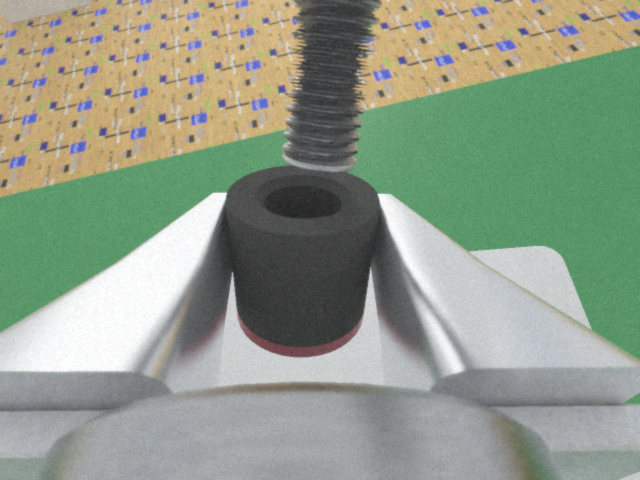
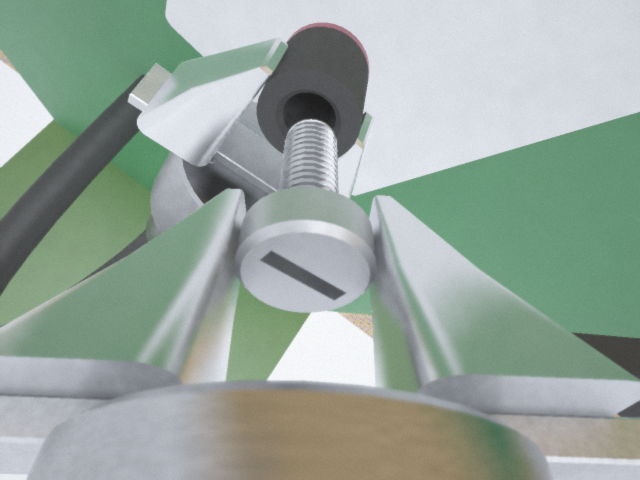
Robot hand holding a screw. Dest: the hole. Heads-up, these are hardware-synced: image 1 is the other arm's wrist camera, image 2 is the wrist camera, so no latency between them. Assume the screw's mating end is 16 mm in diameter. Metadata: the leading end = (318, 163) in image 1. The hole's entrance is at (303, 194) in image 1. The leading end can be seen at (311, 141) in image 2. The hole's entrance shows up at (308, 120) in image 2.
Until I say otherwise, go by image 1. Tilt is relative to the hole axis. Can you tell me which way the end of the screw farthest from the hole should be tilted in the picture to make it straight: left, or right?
Left

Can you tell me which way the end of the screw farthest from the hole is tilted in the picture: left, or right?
Right

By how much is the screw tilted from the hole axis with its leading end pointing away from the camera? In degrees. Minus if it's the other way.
-9

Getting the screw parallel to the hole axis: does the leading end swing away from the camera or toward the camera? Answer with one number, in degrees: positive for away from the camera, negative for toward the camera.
9

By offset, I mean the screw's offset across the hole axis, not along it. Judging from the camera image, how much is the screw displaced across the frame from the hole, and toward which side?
3.1 mm toward the right

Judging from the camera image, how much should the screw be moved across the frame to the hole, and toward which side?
3.1 mm toward the left

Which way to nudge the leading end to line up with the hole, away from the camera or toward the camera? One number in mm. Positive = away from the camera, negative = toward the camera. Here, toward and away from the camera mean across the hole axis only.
0.2

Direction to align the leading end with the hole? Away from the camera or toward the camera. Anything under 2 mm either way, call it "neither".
neither

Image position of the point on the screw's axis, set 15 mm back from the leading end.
(327, 86)

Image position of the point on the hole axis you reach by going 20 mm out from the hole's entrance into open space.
(305, 100)

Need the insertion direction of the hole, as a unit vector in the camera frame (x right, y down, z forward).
[-0.03, 0.84, 0.54]

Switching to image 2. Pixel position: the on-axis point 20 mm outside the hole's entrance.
(295, 160)

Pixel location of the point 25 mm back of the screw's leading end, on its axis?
(308, 193)

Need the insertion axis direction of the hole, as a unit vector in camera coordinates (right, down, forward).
[0.17, -0.75, 0.63]

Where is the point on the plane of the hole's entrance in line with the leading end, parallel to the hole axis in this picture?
(315, 127)

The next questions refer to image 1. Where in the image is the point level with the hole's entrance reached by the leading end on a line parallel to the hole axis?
(317, 195)
